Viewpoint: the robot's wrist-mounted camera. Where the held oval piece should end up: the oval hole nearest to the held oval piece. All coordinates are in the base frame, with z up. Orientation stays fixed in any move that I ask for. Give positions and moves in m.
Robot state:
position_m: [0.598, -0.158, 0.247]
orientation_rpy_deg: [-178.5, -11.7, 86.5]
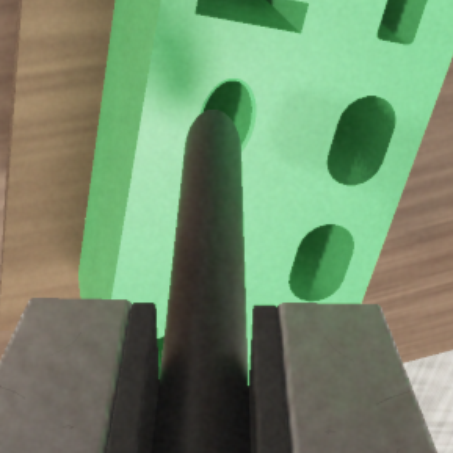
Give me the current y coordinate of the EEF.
-0.158
